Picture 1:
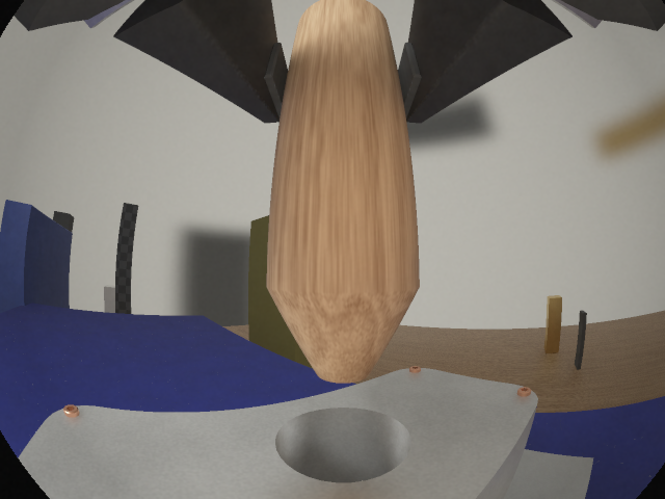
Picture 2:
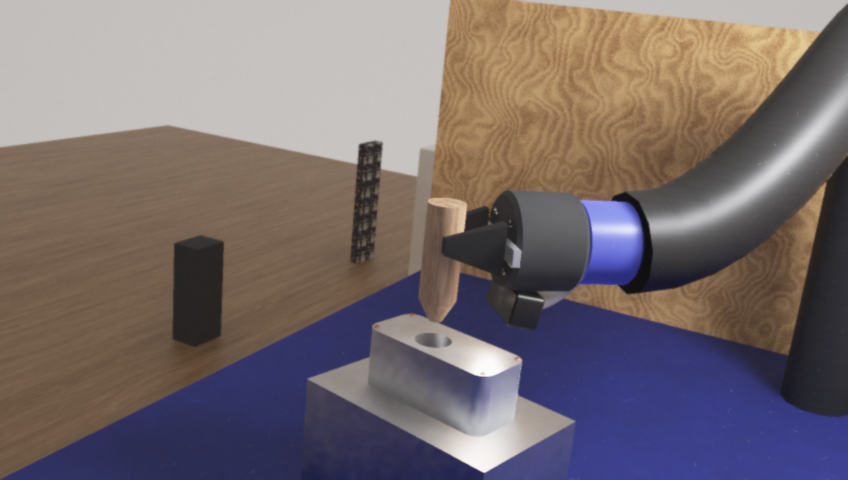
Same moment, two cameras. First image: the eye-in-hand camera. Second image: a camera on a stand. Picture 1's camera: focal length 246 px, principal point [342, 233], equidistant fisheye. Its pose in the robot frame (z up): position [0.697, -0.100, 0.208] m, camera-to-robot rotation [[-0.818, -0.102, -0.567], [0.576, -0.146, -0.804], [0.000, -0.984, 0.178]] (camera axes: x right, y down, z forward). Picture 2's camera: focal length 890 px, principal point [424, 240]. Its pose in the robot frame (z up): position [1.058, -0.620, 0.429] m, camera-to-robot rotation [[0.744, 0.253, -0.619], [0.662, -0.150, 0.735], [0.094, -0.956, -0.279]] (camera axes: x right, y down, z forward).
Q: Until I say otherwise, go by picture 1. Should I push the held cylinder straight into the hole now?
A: Yes. It's lined up and straight, so slide it straight in.
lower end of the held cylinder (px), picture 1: [343, 372]
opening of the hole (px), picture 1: [343, 438]
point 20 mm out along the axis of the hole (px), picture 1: [343, 355]
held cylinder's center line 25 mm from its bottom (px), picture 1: [343, 244]
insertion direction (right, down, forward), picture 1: [0.00, 0.98, -0.18]
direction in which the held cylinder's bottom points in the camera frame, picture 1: [0.00, 0.98, -0.18]
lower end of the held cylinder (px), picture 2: [435, 319]
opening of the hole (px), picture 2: [433, 340]
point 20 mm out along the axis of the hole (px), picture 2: [435, 315]
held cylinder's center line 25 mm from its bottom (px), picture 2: [438, 288]
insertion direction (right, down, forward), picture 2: [-0.09, 0.96, 0.28]
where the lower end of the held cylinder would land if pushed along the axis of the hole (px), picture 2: [433, 340]
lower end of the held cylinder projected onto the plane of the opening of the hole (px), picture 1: [343, 437]
